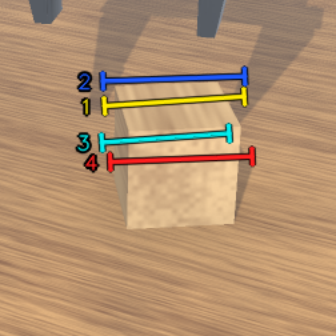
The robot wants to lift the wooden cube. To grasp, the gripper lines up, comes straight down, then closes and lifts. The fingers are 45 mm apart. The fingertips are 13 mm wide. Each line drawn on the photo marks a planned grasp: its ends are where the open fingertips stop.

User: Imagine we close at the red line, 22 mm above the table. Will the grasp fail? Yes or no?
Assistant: No
